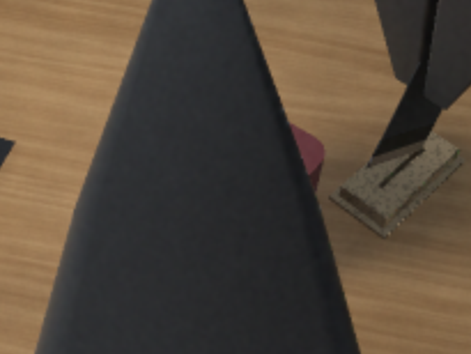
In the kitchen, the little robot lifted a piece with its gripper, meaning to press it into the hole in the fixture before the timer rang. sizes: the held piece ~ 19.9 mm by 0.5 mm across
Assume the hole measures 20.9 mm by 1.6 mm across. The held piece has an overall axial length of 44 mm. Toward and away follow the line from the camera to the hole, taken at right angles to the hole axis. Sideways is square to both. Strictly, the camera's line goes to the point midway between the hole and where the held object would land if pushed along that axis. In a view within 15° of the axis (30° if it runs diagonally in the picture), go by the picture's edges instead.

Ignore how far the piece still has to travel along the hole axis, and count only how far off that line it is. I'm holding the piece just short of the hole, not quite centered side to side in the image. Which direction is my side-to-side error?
Leftward.

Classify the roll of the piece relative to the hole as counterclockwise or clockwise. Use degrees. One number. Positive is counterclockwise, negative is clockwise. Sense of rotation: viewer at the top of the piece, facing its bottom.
-14

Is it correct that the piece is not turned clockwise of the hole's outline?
No

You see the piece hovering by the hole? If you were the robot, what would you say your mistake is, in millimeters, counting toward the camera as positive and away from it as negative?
+10 mm

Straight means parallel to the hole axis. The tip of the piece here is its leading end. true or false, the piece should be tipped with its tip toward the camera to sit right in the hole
false

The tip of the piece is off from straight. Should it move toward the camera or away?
away

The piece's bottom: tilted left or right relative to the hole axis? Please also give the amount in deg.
Left, 7 degrees

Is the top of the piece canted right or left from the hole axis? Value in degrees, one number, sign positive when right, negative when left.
7

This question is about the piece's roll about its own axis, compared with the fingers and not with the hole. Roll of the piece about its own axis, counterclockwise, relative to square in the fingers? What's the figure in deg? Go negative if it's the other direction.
-14
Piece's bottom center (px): (394, 158)
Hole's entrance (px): (402, 166)
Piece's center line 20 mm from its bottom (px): (424, 100)
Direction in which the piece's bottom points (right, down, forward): [-0.21, 0.67, 0.71]
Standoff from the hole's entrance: 1.4 cm
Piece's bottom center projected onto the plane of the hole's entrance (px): (383, 189)
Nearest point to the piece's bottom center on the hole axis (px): (413, 134)
